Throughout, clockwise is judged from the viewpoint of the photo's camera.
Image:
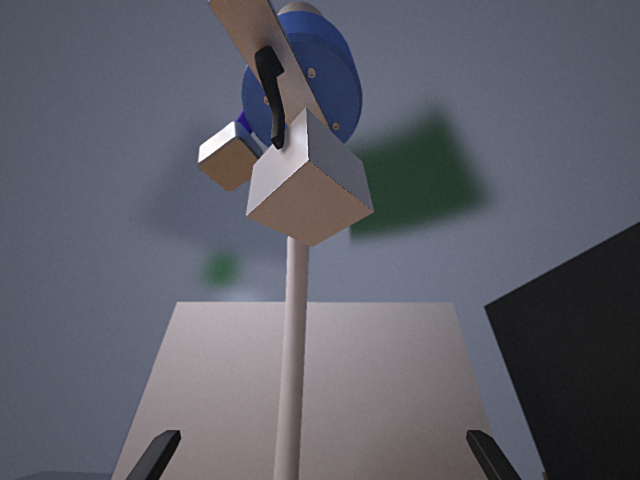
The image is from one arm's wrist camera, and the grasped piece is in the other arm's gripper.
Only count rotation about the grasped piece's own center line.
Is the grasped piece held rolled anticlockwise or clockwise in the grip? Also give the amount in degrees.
18° anticlockwise
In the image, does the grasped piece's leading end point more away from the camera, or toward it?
Toward
